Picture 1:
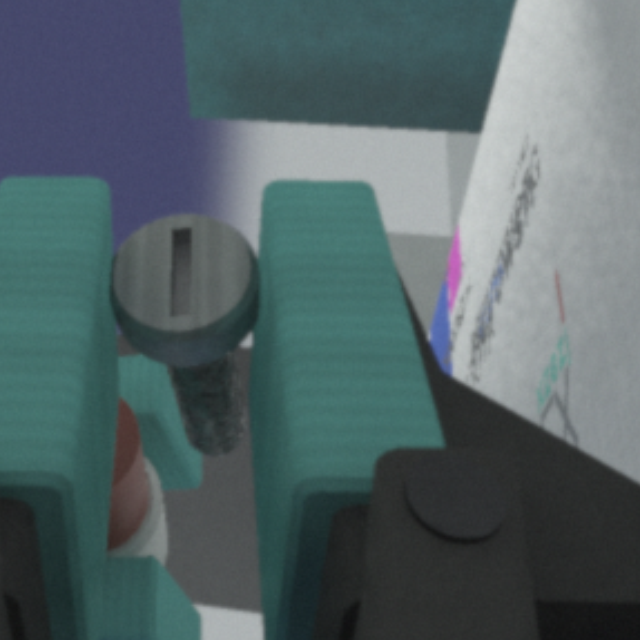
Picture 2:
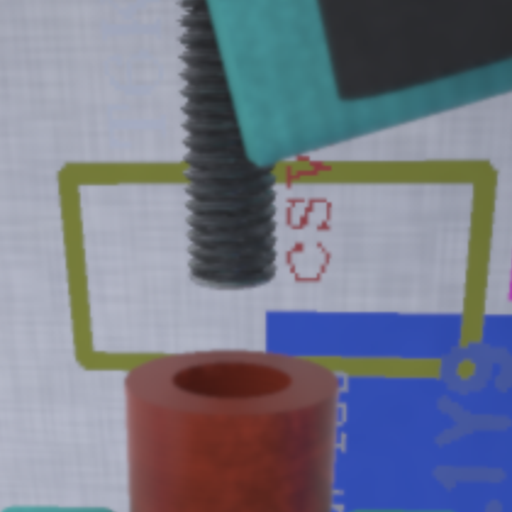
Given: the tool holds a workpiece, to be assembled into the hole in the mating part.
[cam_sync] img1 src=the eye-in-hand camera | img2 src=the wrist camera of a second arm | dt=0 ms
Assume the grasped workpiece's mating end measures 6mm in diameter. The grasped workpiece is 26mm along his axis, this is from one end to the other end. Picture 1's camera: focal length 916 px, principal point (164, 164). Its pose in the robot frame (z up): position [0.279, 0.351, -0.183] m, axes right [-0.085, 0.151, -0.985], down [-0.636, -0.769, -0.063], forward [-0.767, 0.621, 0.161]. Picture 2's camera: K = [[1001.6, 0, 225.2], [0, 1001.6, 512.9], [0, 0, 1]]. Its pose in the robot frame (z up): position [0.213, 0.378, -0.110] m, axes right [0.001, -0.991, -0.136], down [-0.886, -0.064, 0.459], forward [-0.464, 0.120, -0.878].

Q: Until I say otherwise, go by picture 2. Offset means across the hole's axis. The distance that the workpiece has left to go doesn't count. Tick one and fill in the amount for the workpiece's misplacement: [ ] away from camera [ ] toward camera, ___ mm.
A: Away from camera, 13.4 mm
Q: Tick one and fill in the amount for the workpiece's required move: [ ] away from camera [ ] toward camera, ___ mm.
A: Toward camera, 13.4 mm
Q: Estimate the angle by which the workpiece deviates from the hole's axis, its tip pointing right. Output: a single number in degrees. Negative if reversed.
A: 2
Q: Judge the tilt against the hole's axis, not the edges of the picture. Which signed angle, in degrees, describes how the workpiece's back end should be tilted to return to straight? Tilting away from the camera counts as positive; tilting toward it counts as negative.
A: +6°
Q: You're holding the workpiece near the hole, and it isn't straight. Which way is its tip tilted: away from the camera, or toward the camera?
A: away
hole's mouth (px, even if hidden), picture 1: (79, 439)
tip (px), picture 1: (215, 427)
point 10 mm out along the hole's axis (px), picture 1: (66, 394)
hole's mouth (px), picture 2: (231, 379)
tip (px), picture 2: (232, 277)
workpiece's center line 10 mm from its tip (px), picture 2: (228, 117)
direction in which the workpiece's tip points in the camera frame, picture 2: [0.03, 0.86, 0.51]
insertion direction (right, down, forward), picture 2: [-0.01, 0.91, 0.42]
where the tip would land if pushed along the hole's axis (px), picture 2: (232, 319)
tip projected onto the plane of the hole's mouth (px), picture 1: (215, 439)
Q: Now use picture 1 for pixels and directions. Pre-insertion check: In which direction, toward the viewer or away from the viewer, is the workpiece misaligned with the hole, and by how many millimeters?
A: Toward the viewer, 2.2 mm
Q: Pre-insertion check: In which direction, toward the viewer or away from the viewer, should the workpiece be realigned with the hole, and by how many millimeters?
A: Away from the viewer, 2.2 mm
